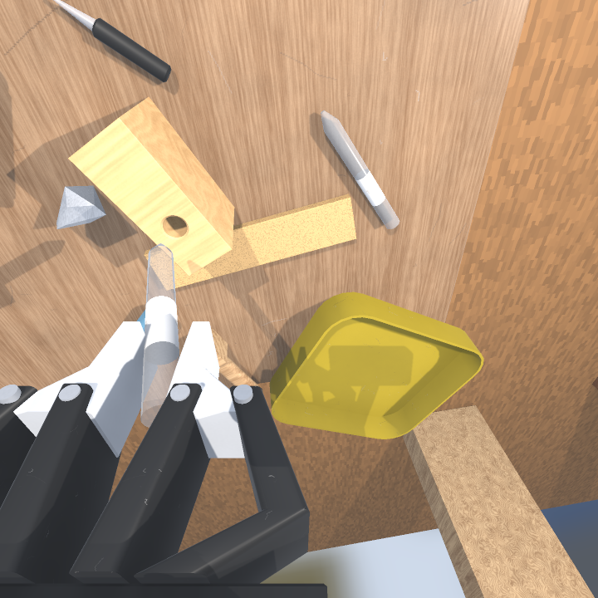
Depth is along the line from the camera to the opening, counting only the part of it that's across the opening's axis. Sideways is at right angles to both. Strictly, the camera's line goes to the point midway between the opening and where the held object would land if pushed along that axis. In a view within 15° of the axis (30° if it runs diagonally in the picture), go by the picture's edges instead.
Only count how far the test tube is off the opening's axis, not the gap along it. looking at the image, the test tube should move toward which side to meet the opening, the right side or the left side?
the right side
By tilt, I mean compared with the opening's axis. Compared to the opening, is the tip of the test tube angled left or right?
Left.
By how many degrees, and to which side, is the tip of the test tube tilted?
9° to the left
